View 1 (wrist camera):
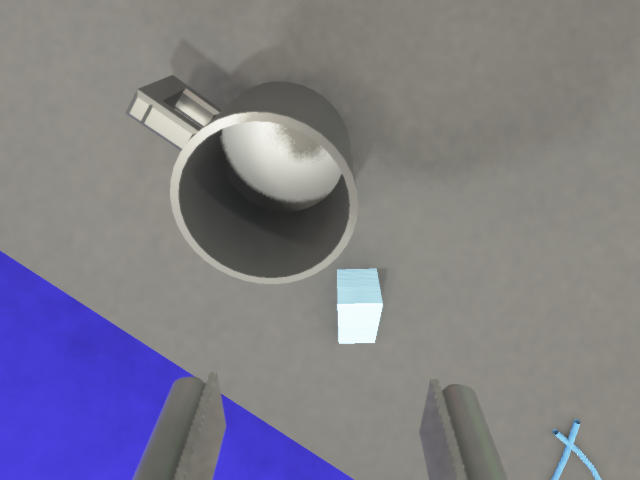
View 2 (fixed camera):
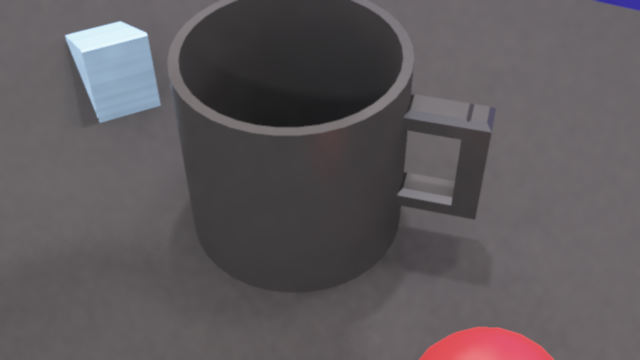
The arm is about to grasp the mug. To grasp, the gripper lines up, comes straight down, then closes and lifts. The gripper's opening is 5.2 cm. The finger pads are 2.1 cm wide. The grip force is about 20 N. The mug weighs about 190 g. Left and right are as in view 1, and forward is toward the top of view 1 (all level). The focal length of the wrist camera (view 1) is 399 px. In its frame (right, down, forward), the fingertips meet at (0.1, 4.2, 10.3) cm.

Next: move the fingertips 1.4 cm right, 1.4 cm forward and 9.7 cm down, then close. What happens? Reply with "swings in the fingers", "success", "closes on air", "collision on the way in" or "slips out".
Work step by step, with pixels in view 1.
Open fingertips: (300, 198) and (416, 200)
Their height above the table: 6.3 cm
Way in: clear.
The fingers overlap it by 1.3 cm from their tips.
Width at the pads: 0.4 cm
Once gripped, the pads press on it about 5° from head-on.
Weight: about 190 g
Center of mass: (267, 165), 4.2 cm horizontally from the middle of where it's gripped
The pads can hold that.
Answer: success
